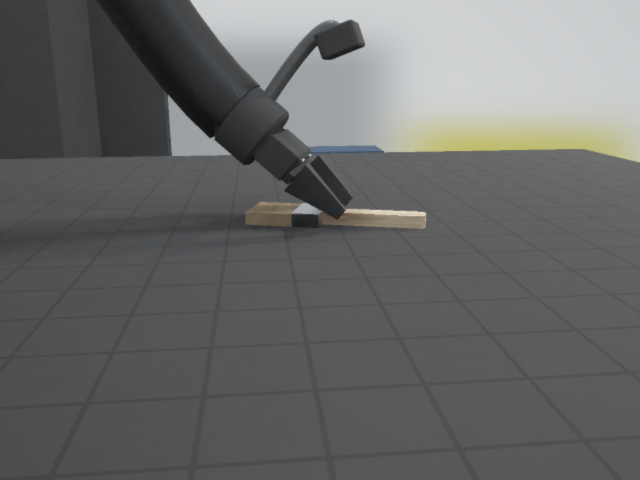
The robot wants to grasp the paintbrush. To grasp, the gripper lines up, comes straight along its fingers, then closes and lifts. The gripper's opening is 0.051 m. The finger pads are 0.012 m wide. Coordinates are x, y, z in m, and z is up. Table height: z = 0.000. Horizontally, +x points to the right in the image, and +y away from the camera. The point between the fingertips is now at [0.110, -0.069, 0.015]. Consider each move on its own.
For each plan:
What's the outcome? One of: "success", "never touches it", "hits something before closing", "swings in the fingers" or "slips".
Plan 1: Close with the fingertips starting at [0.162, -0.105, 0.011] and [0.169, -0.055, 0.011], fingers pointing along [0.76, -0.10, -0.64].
success
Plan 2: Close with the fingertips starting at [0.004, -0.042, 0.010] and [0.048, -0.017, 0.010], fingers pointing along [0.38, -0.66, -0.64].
slips
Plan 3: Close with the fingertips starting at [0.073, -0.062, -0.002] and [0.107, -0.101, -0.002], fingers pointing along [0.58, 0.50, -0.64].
hits something before closing
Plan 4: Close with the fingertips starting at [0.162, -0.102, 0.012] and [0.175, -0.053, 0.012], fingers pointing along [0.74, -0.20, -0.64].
success
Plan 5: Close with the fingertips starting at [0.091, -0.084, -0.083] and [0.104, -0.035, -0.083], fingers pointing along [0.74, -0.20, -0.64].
hits something before closing
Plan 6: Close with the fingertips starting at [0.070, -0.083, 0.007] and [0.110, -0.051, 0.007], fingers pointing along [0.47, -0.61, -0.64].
hits something before closing
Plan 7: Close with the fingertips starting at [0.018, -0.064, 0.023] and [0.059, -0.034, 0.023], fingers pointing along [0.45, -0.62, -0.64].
never touches it
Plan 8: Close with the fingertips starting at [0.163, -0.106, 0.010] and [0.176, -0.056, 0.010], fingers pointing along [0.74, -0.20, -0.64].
success
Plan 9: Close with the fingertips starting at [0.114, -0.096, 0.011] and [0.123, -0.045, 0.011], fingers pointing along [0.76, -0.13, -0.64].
success
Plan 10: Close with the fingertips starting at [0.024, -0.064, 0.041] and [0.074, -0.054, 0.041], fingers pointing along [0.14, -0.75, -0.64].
never touches it
